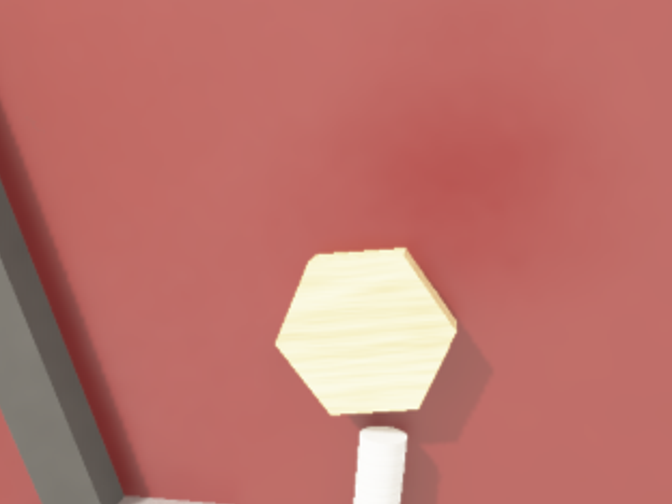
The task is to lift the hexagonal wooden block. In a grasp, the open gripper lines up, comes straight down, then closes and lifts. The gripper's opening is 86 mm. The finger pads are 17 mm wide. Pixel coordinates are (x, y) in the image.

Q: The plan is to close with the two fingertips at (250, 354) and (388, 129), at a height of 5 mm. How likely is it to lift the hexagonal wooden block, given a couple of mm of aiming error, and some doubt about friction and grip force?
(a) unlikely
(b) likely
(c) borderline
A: c
